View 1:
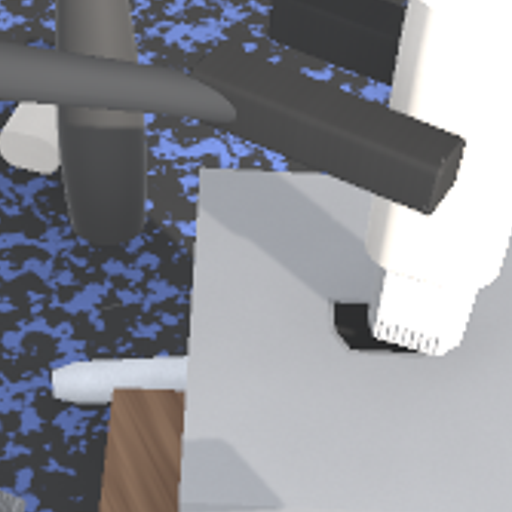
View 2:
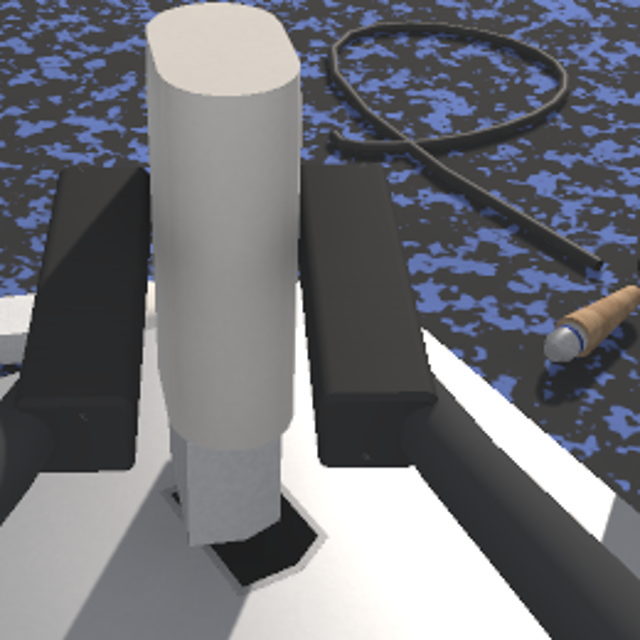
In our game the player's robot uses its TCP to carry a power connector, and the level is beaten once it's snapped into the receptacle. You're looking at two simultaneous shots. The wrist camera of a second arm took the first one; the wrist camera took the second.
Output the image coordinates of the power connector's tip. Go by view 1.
(414, 326)
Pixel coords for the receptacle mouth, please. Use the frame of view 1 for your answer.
(383, 327)
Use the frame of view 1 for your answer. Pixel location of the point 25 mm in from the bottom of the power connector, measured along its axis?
(445, 198)
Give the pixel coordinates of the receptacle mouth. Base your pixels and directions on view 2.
(248, 521)
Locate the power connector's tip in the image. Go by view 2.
(225, 492)
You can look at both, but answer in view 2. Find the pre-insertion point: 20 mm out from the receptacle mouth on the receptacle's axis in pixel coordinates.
(249, 377)
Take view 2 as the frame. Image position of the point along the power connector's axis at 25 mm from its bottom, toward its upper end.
(223, 310)
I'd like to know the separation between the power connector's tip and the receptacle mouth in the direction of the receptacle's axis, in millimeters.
0.4
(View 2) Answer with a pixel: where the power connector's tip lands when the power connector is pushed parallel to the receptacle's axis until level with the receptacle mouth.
(225, 495)
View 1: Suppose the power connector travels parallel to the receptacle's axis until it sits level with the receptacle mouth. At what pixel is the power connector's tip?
(413, 328)
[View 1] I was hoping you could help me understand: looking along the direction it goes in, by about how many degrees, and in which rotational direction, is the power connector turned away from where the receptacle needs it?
20° clockwise
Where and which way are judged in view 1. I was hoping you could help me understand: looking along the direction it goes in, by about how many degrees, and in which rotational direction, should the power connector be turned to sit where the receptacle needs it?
20° counterclockwise
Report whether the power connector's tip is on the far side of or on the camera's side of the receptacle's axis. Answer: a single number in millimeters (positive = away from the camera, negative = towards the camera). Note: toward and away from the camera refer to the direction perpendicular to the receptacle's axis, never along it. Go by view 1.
1.3
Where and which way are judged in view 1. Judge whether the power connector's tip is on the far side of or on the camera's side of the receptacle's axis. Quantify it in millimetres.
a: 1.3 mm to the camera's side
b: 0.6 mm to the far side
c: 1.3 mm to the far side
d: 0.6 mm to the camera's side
c
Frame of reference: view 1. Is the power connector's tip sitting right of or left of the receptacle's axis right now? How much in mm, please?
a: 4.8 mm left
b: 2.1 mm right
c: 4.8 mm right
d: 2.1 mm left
c
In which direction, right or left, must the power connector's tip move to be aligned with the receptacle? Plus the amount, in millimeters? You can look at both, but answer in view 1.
4.8 mm left
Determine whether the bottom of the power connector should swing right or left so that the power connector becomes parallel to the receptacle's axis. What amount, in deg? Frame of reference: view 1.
0°
